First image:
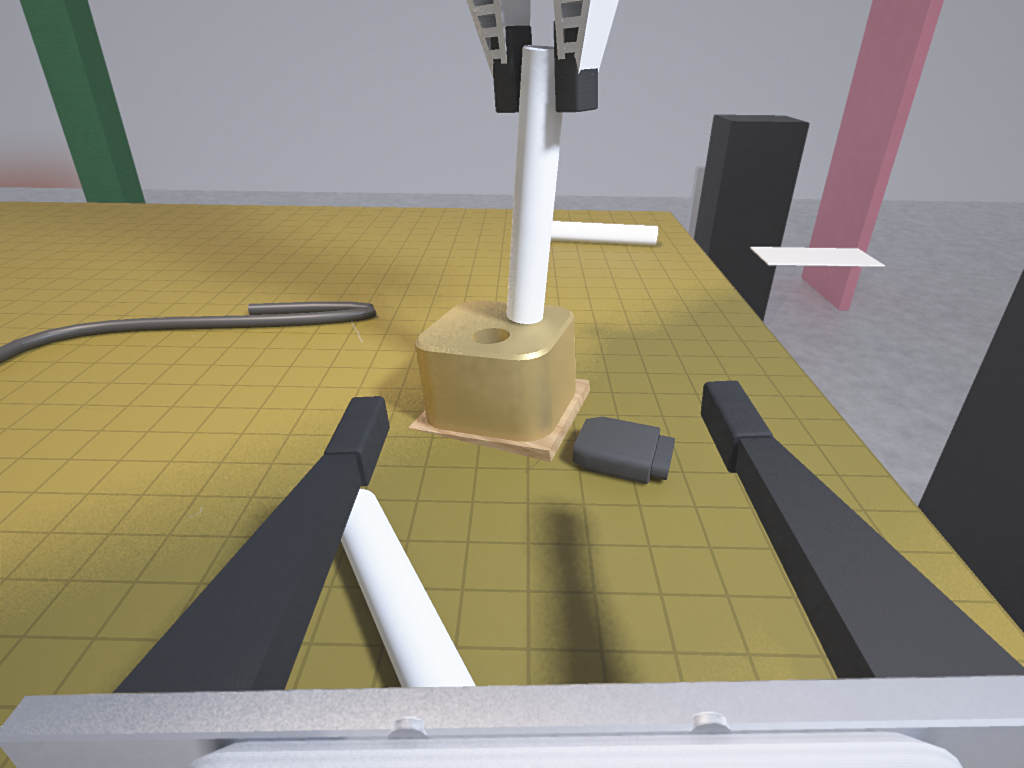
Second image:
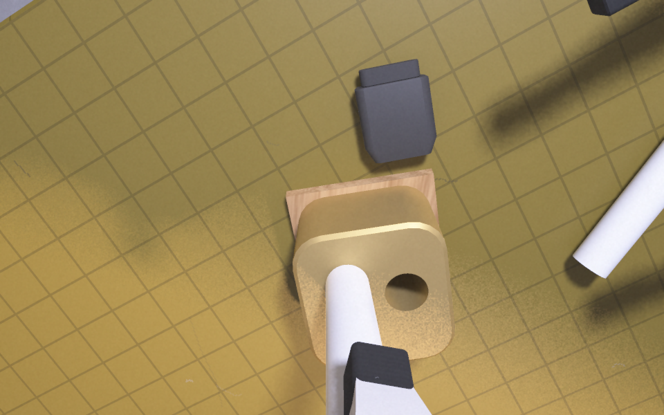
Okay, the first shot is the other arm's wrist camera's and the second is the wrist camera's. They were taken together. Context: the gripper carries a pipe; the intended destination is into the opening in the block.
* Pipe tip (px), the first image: (524, 315)
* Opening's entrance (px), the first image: (490, 335)
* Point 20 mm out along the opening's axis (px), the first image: (485, 286)
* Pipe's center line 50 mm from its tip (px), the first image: (534, 192)
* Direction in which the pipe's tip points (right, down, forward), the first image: [-0.06, 0.83, 0.55]
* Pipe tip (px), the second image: (347, 285)
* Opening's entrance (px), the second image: (406, 292)
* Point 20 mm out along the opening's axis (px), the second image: (414, 325)
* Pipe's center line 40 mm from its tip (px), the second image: (352, 339)
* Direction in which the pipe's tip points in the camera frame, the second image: [-0.01, -0.23, 0.97]
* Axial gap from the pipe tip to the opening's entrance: 1.3 mm
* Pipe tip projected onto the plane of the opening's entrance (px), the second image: (347, 283)
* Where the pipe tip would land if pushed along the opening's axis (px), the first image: (524, 318)
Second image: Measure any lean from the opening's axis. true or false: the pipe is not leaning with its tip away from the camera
false
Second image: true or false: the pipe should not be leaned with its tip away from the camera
true
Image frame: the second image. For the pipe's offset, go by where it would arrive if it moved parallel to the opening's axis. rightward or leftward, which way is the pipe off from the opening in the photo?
leftward
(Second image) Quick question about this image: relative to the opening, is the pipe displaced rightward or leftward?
It's displaced leftward.
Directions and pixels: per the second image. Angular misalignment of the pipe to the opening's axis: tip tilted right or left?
Left
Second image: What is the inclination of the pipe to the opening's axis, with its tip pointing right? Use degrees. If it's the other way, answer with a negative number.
-2
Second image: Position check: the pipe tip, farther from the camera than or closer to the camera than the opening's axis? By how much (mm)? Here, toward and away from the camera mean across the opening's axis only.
Closer, 6.5 mm
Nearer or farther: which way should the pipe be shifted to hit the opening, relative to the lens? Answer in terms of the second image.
Farther
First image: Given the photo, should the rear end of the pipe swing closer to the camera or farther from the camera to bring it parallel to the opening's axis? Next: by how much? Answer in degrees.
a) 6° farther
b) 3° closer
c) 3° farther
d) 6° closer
a
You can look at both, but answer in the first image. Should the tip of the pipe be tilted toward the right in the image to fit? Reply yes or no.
yes
